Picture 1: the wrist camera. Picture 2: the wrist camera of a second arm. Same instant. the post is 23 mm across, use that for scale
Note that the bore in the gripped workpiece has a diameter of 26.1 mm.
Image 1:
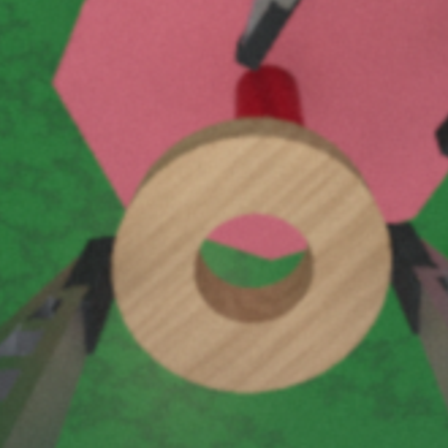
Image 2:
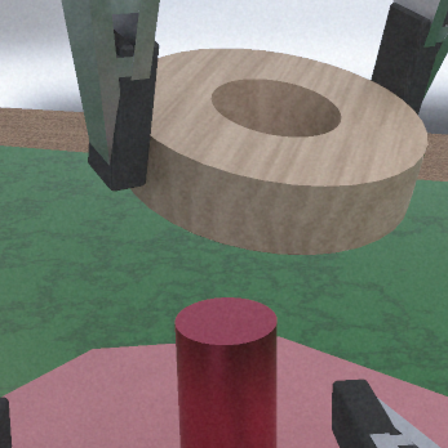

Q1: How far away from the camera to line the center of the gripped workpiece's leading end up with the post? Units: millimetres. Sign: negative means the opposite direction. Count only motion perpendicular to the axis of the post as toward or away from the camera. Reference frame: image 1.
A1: 6.7
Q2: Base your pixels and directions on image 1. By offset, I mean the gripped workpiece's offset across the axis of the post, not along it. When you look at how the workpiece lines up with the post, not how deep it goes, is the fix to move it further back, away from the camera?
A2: Yes
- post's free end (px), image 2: (226, 319)
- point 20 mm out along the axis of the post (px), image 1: (276, 213)
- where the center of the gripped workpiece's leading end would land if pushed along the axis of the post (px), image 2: (265, 323)
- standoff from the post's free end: 35.9 mm
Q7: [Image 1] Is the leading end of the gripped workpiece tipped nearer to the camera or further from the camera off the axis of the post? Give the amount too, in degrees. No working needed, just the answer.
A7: further, 16°
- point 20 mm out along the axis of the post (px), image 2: (224, 237)
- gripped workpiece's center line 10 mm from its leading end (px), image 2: (272, 126)
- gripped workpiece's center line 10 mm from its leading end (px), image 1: (254, 259)
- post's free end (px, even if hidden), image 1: (272, 168)
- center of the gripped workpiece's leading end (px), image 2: (264, 168)
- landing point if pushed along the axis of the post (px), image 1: (251, 151)
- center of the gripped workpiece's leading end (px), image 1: (253, 238)
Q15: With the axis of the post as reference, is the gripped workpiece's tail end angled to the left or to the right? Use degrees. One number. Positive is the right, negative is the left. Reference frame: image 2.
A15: 9
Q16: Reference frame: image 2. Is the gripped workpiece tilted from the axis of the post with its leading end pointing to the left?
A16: yes
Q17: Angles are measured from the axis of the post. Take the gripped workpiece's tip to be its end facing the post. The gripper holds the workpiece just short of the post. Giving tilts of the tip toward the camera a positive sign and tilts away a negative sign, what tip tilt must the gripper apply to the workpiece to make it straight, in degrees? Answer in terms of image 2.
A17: +14°
